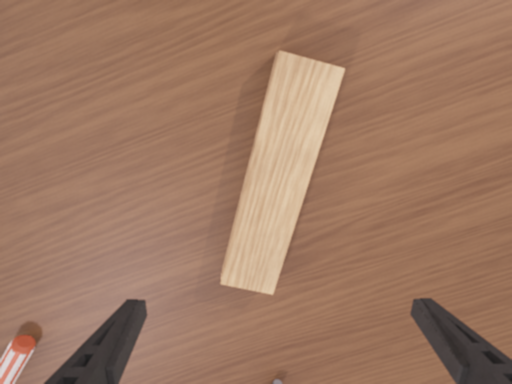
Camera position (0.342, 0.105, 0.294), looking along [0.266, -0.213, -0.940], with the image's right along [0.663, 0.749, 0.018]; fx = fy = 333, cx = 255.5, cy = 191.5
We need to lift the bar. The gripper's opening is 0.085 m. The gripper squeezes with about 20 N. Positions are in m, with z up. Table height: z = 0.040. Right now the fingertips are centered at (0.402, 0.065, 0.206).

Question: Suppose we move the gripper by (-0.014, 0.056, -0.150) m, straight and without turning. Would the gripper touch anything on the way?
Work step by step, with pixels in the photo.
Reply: Path of the gripper's tip: (280, 306) to (310, 107)
Height above the table: 0.166 m to 0.016 m
Nothing is in the way.
Answer: No
